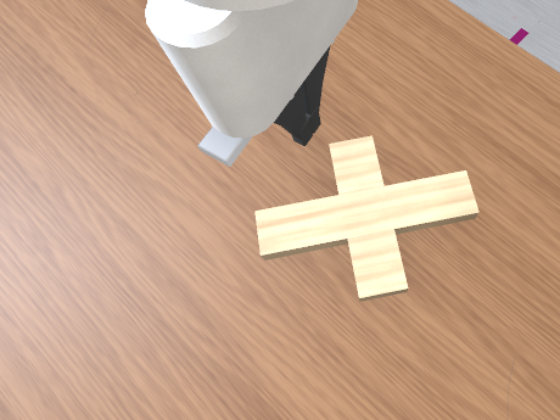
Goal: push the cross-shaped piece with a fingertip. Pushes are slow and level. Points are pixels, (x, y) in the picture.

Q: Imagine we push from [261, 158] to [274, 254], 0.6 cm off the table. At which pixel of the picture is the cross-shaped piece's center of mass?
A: [366, 215]

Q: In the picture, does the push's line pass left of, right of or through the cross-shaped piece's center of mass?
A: Left of it

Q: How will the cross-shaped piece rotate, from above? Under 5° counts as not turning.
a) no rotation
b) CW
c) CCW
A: c
